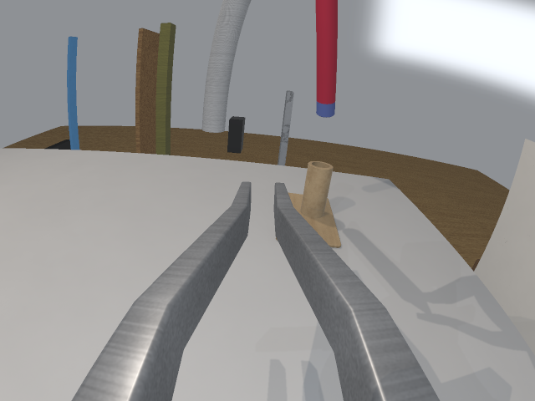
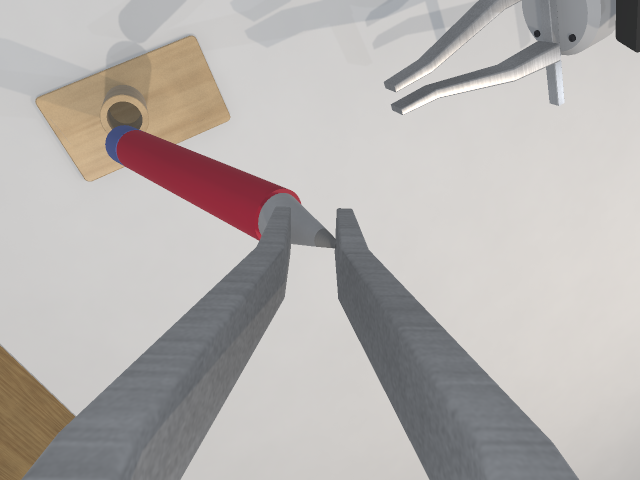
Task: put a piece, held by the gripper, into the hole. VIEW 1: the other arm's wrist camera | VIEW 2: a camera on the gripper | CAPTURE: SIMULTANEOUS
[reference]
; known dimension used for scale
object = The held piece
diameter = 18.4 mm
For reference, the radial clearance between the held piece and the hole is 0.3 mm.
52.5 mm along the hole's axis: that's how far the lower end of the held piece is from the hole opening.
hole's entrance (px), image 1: (320, 164)
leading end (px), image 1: (325, 113)
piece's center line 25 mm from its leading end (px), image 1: (326, 90)
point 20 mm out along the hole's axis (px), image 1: (323, 146)
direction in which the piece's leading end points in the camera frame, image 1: [0.08, 0.71, 0.70]
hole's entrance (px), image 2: (124, 118)
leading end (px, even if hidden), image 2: (124, 144)
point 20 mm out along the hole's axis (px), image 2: (124, 124)
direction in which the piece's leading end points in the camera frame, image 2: [-0.67, -0.32, 0.67]
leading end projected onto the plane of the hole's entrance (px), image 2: (125, 125)
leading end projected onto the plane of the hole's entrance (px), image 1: (317, 163)
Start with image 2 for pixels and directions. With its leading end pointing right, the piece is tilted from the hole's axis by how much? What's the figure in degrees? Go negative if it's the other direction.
-22
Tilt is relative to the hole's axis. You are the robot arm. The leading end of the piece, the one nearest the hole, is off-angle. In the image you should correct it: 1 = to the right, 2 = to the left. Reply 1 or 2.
1
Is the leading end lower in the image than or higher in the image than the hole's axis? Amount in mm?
3.7 mm lower
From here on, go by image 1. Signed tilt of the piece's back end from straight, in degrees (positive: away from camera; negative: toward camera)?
-21°
